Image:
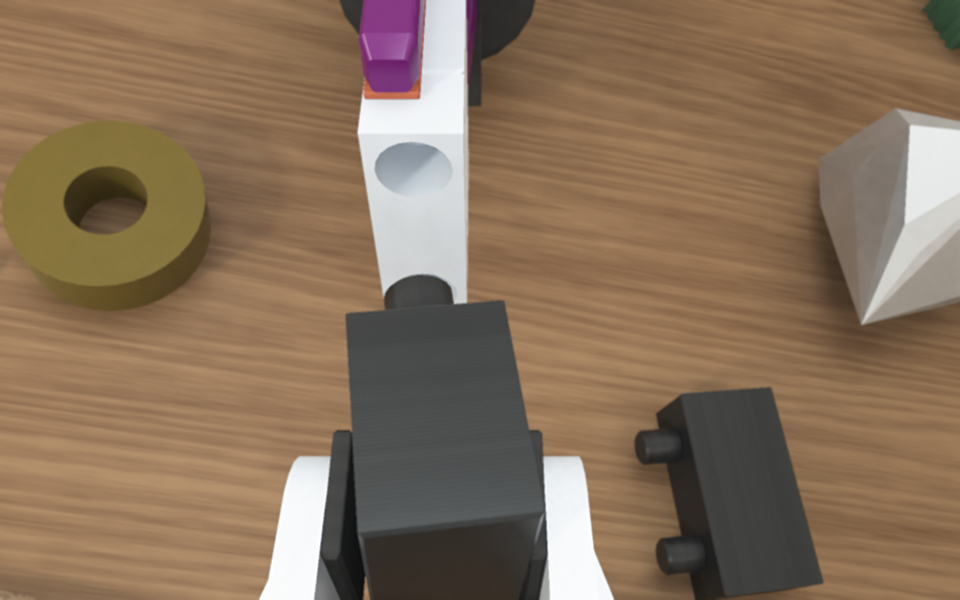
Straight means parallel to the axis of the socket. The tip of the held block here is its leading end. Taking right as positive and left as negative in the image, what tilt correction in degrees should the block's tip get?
7.9°
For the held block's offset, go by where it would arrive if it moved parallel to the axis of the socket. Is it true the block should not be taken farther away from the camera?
Yes
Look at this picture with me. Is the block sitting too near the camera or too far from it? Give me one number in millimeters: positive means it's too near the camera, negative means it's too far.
-7.9 mm
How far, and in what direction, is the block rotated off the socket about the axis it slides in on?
2.8 degrees clockwise
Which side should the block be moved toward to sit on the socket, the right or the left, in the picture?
left
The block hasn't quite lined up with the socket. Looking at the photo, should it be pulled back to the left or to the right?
It should be pulled back to the left.
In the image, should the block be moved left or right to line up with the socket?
Left
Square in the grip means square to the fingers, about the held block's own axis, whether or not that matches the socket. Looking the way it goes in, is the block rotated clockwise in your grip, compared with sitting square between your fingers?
Yes
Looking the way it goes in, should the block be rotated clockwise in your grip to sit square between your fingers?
No
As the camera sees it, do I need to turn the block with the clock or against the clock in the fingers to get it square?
against
